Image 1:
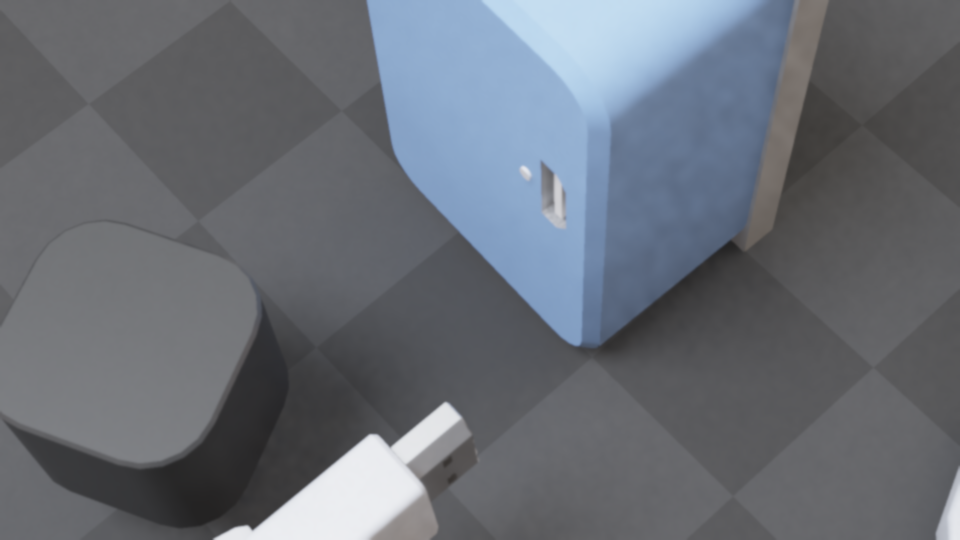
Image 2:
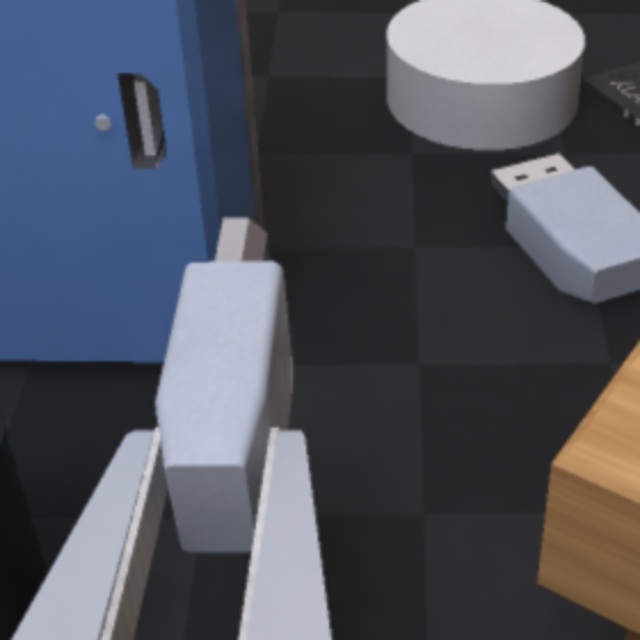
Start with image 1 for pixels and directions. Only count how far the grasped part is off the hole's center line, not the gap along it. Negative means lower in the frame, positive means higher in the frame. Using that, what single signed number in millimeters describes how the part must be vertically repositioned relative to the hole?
+16 mm
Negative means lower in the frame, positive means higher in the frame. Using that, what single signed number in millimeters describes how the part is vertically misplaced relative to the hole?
-16 mm
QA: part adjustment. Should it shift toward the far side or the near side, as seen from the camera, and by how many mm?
Far side, 6 mm
